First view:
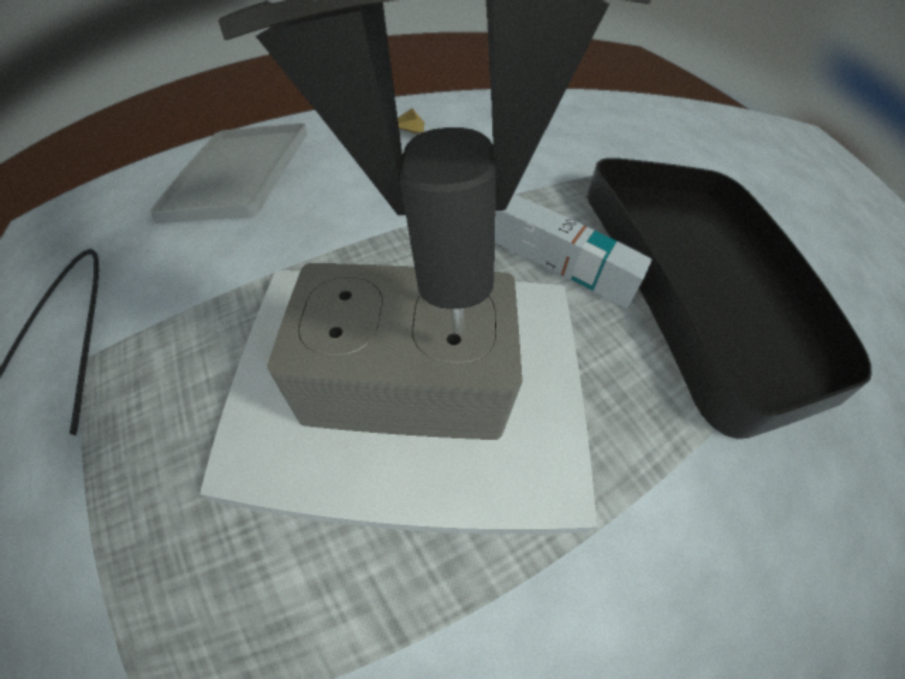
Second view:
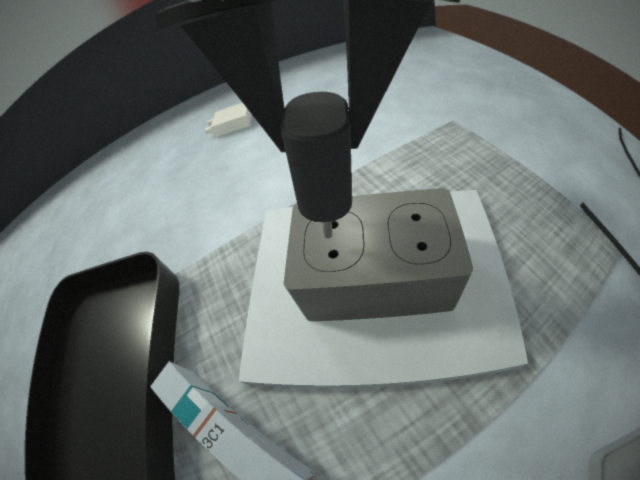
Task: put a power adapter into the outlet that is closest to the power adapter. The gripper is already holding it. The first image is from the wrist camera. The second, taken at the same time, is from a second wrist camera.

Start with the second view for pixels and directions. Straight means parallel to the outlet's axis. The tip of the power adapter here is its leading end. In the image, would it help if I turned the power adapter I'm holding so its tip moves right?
Yes

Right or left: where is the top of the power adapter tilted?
right

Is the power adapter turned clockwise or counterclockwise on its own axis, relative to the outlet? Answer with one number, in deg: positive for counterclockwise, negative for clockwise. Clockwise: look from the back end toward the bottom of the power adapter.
1

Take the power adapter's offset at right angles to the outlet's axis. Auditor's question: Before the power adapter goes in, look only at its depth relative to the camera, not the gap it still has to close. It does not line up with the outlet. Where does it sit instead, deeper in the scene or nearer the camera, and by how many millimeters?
Deeper in the scene, 4.1 mm
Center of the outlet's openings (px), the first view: (454, 319)
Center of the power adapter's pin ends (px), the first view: (458, 309)
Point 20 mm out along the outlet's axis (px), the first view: (457, 283)
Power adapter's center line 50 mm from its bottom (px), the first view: (450, 190)
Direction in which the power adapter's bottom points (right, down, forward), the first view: [0.06, 0.60, 0.80]
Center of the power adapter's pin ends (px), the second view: (328, 220)
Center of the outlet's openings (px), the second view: (333, 239)
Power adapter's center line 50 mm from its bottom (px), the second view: (318, 138)
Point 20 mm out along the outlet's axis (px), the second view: (326, 214)
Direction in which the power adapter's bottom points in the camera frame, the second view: [0.10, 0.58, 0.81]
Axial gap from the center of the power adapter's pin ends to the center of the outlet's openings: 10.8 mm
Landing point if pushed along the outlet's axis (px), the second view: (331, 233)
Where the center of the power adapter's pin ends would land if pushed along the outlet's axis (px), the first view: (456, 327)

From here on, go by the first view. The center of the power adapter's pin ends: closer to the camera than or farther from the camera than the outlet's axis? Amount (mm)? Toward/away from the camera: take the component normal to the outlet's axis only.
Closer, 3.9 mm
